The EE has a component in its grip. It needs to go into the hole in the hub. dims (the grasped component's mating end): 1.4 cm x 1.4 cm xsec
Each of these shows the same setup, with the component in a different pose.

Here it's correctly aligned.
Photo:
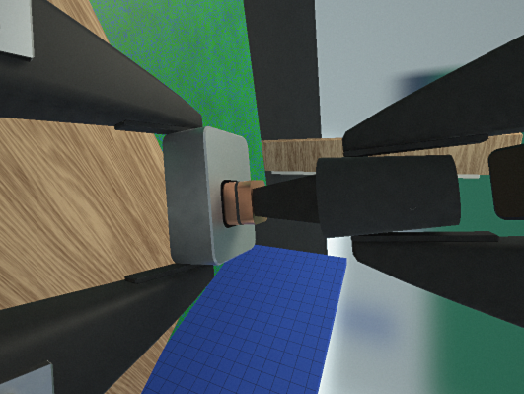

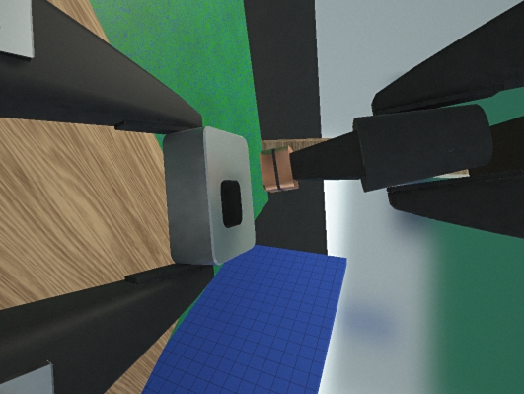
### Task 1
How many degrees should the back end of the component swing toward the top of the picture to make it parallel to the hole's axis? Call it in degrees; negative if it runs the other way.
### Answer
-4
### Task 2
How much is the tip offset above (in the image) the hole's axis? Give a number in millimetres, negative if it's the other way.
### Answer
+9.6
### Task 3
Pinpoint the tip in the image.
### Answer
[265, 172]
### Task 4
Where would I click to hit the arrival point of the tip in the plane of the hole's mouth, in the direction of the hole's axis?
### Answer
[240, 175]

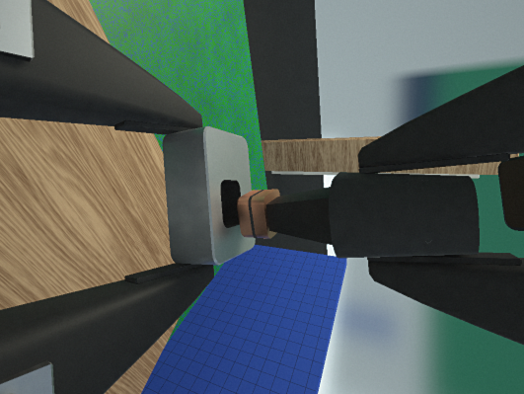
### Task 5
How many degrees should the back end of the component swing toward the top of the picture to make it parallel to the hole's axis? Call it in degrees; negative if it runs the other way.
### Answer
+2
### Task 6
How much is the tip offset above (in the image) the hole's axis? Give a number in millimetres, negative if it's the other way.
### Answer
-3.7
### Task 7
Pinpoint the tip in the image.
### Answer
[247, 213]
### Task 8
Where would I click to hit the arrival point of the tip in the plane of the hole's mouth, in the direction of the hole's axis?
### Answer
[237, 213]

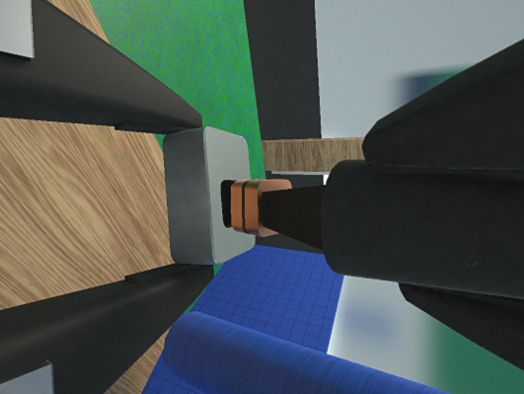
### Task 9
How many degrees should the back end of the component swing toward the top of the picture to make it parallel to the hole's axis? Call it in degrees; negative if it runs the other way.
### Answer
+6
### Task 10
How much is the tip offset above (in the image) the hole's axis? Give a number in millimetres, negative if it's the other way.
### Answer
-0.7
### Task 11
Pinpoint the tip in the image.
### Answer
[247, 204]
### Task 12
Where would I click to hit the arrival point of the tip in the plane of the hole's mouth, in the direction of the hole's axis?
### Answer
[210, 206]

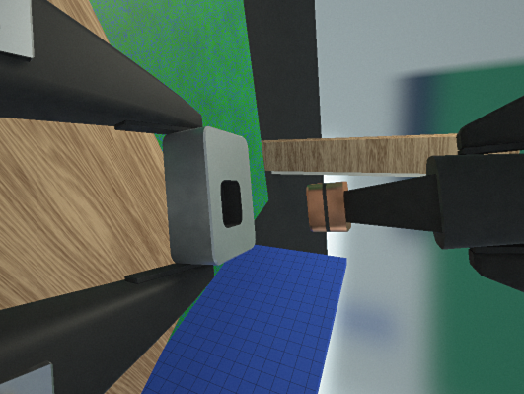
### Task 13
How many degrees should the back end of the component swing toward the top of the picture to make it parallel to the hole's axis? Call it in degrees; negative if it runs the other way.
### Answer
0
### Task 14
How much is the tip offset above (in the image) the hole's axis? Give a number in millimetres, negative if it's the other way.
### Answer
-2.7
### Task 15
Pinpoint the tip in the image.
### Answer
[312, 207]
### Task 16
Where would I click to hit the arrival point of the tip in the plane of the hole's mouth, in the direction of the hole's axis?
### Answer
[233, 210]

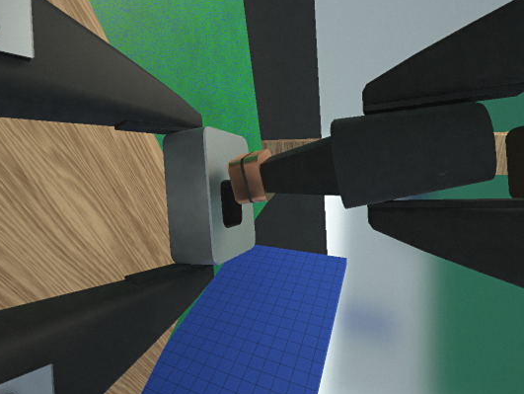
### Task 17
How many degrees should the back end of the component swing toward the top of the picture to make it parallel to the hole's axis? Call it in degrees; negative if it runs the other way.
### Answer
-3
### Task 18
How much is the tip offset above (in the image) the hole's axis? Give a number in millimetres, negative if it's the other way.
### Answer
+7.8
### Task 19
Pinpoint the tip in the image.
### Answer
[239, 178]
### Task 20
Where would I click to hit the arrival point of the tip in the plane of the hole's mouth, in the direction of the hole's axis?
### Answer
[223, 180]

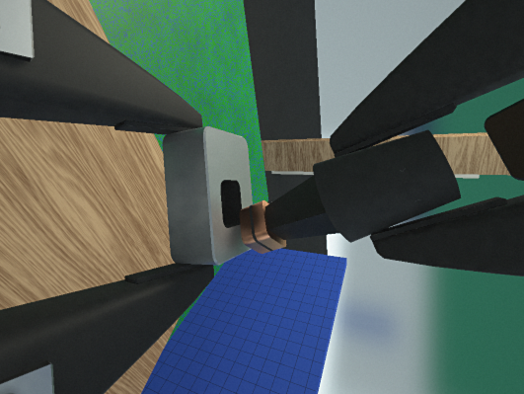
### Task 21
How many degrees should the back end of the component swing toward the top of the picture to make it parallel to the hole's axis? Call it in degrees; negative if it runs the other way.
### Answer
-17
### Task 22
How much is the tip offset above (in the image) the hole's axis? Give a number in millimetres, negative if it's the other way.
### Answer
-10.3
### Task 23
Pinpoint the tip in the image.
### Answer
[250, 231]
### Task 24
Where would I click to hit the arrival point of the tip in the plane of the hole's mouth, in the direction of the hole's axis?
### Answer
[243, 232]

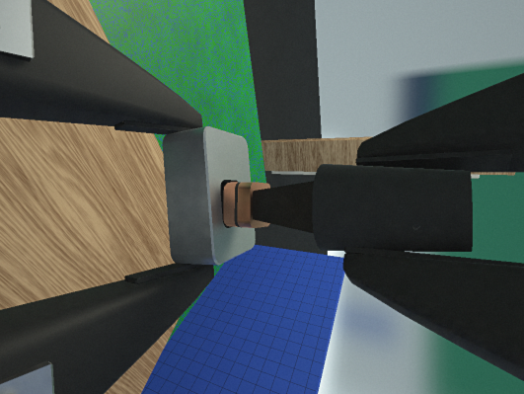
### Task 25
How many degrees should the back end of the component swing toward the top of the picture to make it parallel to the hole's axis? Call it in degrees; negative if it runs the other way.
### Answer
+4
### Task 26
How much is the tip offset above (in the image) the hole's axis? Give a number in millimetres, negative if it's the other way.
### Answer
-0.4
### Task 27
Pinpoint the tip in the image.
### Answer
[234, 204]
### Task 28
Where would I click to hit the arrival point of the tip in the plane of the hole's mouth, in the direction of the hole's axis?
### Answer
[228, 204]
